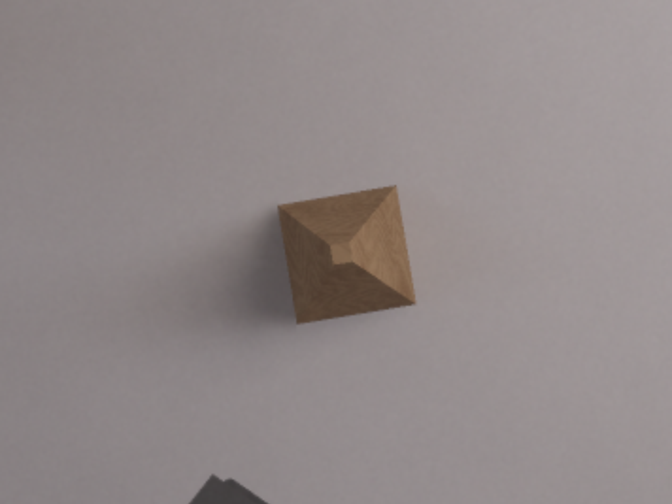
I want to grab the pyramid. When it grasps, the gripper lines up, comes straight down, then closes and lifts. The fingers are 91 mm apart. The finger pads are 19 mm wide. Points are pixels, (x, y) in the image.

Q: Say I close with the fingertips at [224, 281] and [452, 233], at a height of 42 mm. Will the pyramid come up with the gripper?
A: Yes
